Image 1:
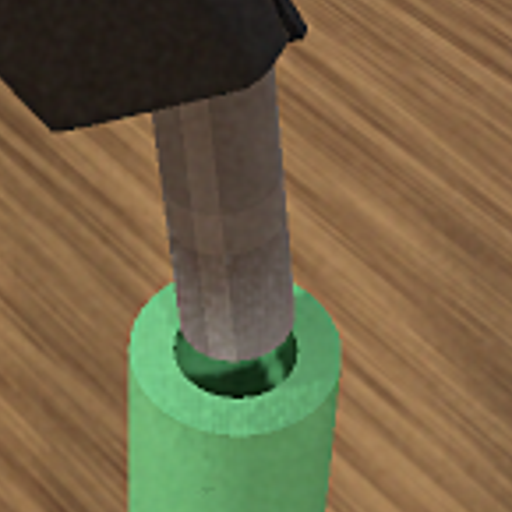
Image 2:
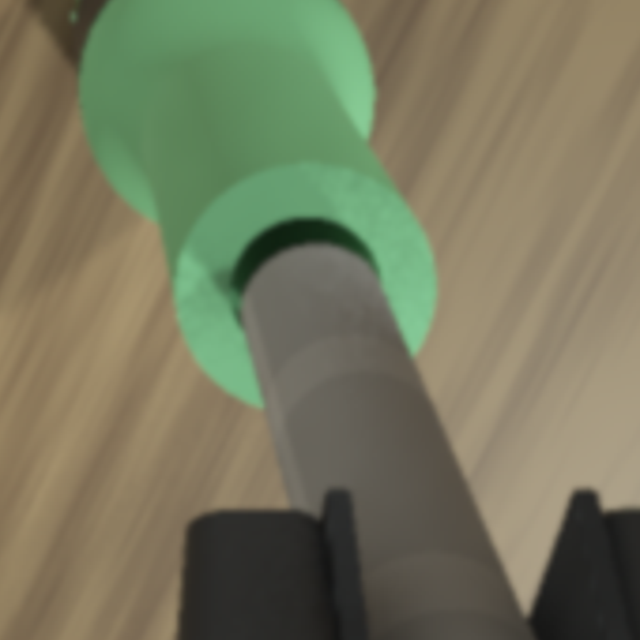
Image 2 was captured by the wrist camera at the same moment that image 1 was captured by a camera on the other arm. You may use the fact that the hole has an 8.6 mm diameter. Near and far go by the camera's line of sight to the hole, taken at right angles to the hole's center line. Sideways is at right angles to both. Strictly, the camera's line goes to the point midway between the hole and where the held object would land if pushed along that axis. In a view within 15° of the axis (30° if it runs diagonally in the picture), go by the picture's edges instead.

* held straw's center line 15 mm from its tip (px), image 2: [365, 462]
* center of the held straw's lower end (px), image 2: [313, 311]
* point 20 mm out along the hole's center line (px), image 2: [368, 443]
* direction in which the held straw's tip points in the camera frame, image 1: [0.08, 0.81, 0.58]
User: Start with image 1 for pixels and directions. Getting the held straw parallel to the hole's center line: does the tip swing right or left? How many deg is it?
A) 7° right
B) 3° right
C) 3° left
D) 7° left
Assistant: D
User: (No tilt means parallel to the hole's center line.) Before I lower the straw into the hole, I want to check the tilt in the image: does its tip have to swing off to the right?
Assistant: No
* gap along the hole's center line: 3.3 mm
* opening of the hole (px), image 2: [305, 289]
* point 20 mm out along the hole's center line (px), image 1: [247, 141]
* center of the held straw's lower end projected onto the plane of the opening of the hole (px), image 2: [305, 290]
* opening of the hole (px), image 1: [235, 348]
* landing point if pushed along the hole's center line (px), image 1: [235, 347]
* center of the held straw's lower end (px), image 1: [237, 316]
